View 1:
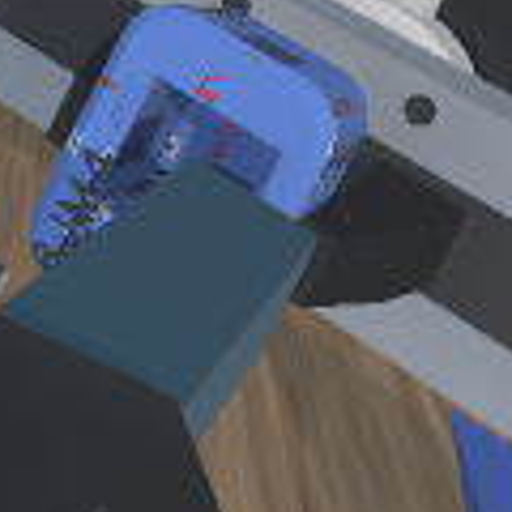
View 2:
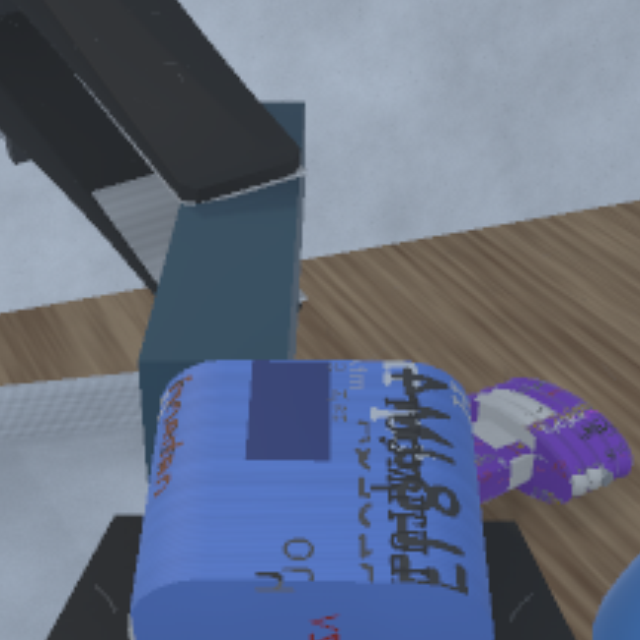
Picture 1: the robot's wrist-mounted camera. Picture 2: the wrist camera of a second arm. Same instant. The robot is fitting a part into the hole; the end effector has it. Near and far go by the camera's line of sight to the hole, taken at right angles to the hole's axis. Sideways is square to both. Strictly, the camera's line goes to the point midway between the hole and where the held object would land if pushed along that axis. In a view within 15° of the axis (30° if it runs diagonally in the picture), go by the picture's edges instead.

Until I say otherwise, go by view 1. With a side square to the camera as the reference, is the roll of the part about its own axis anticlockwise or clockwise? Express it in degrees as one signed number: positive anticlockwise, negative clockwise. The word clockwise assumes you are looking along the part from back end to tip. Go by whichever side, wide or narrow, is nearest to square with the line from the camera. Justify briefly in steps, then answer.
Across its tip, its midline runs from (166, 213) to (290, 296)
Square to the camera, that would run from (175, 199) to (279, 311)
So it's rolled about 16° anticlockwise
Final answer: +16

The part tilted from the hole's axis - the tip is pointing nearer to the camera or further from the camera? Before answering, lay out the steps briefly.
Tip at (226, 254)
20 mm back along its center line: (154, 330)
If it were straight, that would be at (172, 292)
The difference has a component of 35.0 px further from the camera
At about 9.98 px/mm, that's 35.0 / 9.98 = 3.5 mm
Its back end leans asin(3.5 / 20) = 10° that way, so its tip points nearer to the camera
Final answer: Nearer

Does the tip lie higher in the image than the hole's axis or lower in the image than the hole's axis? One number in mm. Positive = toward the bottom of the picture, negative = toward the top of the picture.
+9.4

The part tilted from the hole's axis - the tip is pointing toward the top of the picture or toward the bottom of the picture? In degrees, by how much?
Up, 6°

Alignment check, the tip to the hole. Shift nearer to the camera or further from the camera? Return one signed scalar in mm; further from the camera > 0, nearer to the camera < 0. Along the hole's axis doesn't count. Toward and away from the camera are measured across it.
+3.5

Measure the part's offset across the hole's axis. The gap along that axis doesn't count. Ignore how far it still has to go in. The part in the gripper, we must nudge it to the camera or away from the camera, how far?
Away from the camera, 3.5 mm.
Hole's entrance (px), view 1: (182, 177)
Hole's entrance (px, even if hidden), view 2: (305, 480)
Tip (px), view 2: (215, 425)
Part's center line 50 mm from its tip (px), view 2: (244, 233)
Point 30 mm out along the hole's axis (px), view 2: (310, 293)
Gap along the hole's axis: 9.7 mm
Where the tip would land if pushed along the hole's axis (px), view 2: (208, 491)
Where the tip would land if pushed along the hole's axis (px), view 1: (247, 239)

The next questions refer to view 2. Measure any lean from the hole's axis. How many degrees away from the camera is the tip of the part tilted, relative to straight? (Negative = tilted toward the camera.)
-12°
